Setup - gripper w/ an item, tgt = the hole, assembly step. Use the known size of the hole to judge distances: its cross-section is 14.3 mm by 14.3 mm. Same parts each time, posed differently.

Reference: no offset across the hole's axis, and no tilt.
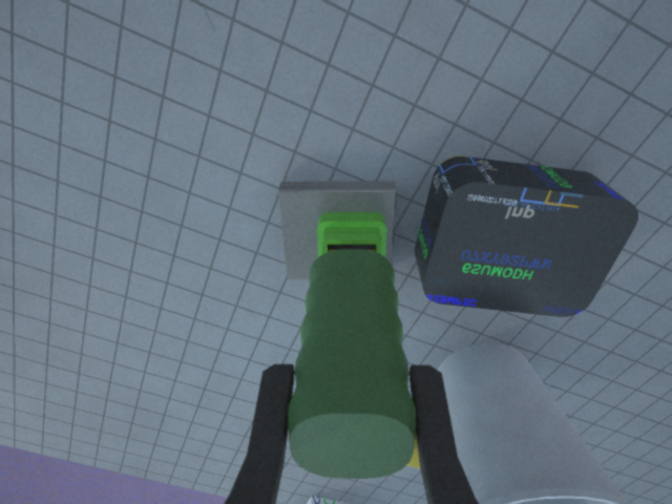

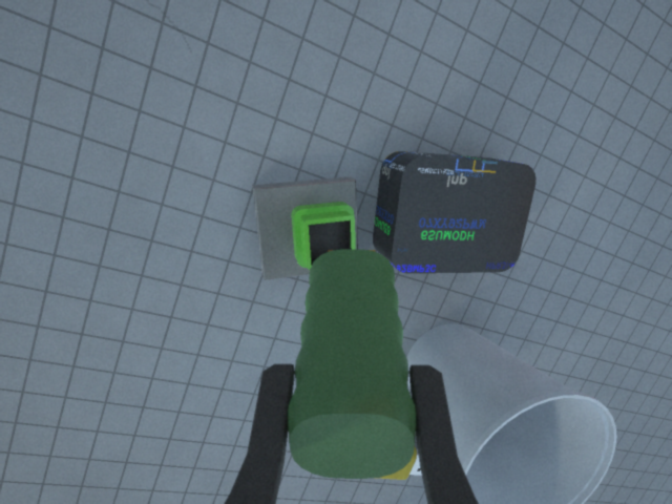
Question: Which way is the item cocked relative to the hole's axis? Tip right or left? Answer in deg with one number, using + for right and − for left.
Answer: 16
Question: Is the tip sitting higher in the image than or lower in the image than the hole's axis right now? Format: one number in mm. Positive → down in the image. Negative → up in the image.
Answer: 2
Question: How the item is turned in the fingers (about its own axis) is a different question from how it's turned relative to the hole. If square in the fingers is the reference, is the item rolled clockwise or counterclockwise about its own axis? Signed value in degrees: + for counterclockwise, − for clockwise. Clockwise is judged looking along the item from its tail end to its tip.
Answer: 1
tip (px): (351, 268)
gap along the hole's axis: 19 mm

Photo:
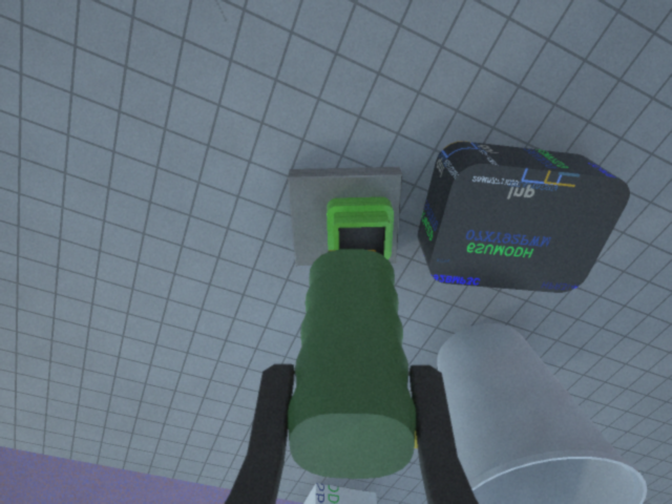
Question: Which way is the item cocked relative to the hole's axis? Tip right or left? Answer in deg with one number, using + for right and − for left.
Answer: 3
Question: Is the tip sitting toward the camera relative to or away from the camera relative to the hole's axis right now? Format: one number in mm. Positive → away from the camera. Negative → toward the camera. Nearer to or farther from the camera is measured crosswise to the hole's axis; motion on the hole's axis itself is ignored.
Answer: 2
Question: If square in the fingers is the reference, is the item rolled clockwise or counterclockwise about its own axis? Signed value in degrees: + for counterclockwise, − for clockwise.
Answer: 0
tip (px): (351, 268)
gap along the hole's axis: 8 mm

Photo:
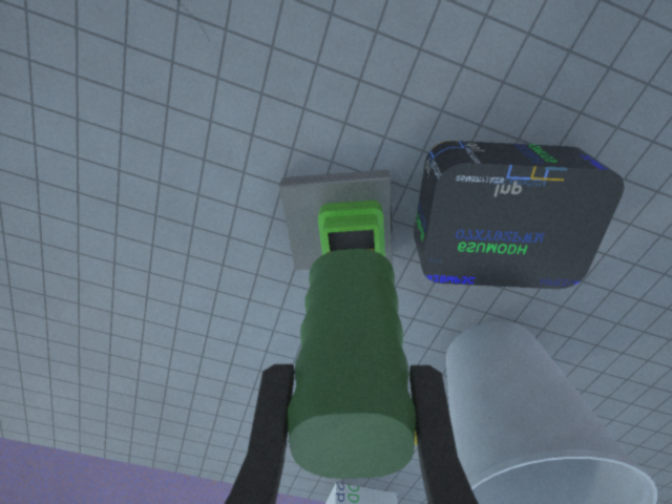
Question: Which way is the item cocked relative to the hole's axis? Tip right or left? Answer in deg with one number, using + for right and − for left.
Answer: 0
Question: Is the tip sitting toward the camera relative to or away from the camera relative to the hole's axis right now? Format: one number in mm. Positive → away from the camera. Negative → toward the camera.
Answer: 0
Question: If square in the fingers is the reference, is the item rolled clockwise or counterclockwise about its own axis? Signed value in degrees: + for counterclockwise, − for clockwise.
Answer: 4
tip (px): (351, 268)
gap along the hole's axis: 10 mm

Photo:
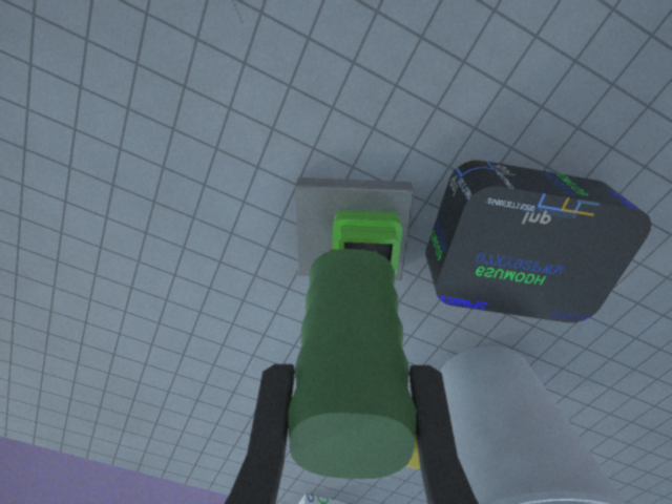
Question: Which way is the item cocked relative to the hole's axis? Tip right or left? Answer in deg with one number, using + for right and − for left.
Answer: 0
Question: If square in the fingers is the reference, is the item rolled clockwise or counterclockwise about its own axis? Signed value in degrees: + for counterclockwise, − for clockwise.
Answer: -4
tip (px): (351, 268)
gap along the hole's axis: 3 mm

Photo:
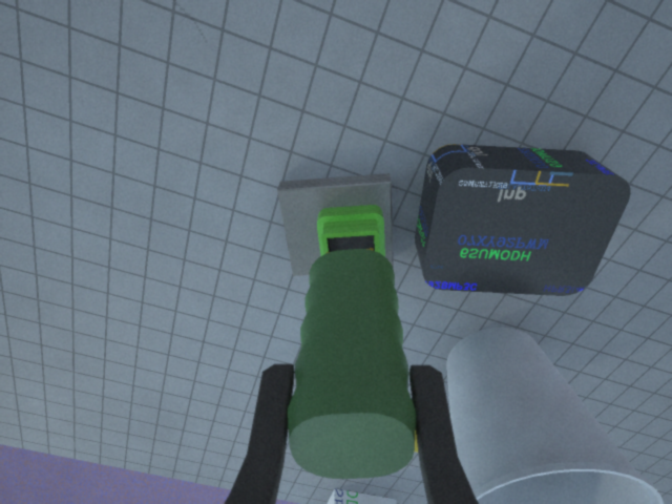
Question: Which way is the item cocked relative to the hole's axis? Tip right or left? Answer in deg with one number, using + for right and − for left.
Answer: 0
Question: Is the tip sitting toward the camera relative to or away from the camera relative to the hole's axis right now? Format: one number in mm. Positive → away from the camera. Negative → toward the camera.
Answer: 0
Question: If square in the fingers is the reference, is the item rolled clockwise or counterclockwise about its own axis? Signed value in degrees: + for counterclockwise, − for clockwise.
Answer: 6
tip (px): (351, 268)
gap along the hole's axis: 7 mm

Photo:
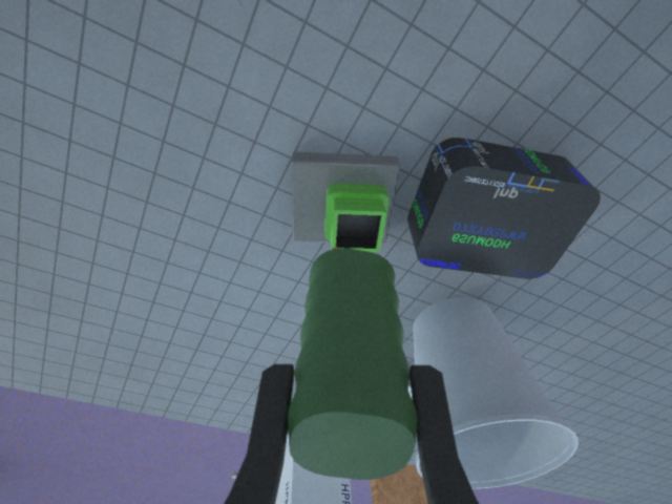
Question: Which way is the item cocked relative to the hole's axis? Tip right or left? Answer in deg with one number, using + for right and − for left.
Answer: 3
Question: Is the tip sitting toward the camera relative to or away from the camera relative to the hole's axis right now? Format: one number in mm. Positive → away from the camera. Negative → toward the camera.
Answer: -3
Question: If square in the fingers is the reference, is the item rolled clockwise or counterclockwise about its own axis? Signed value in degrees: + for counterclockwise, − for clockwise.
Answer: -10
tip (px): (351, 268)
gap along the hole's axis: 20 mm

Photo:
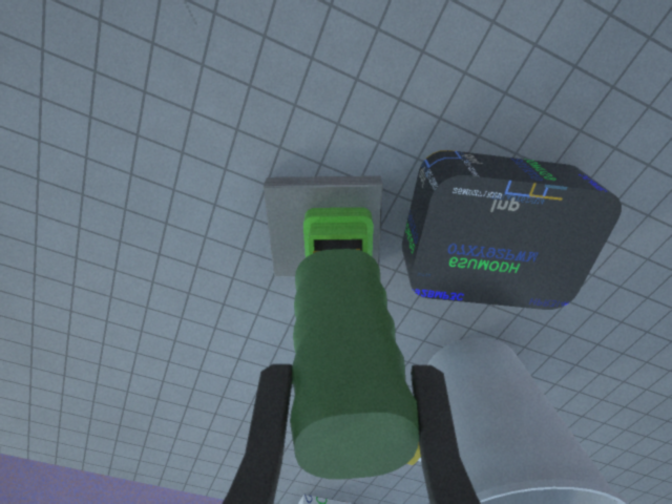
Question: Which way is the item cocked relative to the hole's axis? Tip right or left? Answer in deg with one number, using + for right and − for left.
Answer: -4
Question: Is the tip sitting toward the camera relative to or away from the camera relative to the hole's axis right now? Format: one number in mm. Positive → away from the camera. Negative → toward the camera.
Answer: 1
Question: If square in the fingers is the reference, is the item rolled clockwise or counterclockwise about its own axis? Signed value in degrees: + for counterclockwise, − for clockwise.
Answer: -1
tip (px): (336, 268)
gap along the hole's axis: 2 mm
